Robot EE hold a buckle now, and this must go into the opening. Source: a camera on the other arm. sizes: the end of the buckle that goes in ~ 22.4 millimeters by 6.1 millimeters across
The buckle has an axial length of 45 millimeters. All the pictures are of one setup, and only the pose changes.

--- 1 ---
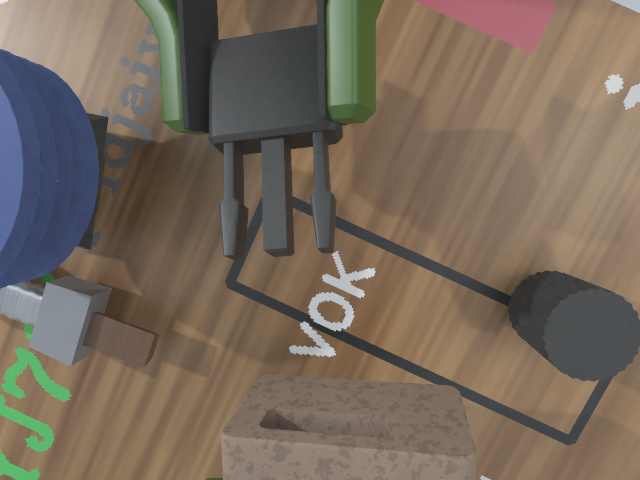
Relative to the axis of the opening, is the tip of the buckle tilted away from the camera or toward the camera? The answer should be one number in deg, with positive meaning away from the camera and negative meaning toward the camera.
-19
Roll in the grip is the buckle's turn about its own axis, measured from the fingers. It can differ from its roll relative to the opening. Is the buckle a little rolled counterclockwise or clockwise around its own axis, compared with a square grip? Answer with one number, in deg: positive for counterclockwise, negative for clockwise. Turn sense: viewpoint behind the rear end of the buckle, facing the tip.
+13
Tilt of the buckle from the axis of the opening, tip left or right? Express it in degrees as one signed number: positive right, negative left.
+1
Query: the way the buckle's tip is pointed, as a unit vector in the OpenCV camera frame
[0.04, 0.98, -0.21]

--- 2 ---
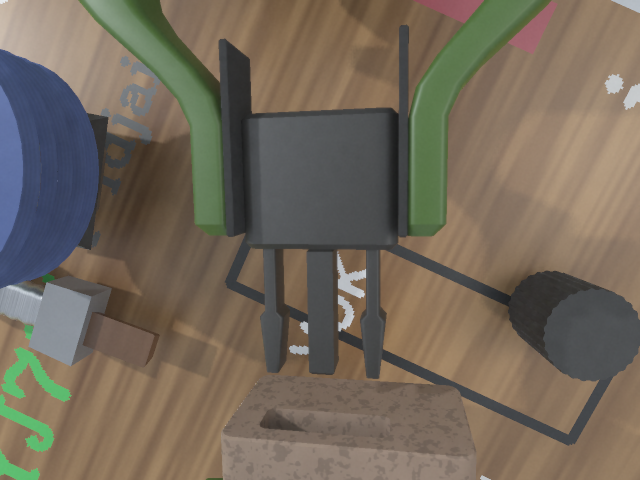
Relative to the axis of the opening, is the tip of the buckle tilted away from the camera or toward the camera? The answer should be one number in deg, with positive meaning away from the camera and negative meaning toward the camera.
0
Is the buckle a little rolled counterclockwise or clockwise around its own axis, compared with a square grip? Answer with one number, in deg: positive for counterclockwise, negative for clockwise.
0
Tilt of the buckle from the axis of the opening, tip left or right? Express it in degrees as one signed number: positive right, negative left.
0
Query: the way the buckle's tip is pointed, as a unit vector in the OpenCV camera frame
[0.02, 0.99, 0.12]
